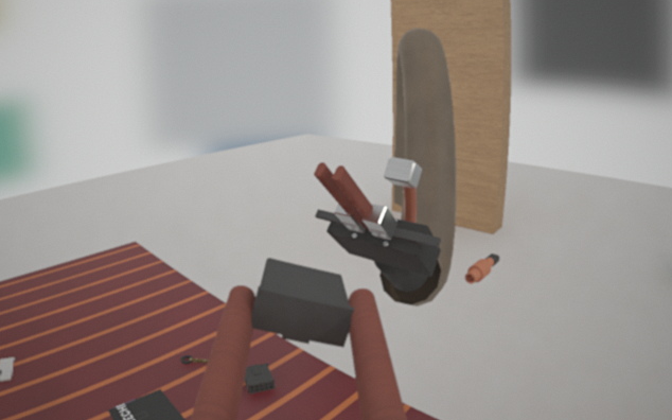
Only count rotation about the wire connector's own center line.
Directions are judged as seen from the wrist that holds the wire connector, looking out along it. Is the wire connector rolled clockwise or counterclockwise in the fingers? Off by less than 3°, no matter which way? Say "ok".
Clockwise

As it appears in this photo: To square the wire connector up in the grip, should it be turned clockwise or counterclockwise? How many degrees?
Counterclockwise, 13°

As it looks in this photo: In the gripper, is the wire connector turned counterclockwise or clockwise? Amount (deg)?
Clockwise, 13°

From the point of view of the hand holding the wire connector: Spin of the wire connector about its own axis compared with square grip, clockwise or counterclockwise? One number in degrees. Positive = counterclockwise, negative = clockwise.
-13
